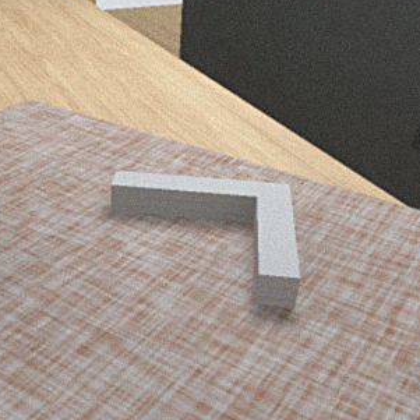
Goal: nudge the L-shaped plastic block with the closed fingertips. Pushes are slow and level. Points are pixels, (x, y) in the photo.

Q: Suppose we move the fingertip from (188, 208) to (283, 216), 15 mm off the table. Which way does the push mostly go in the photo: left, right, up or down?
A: right

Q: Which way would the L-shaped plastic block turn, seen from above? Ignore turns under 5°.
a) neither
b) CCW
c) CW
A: a
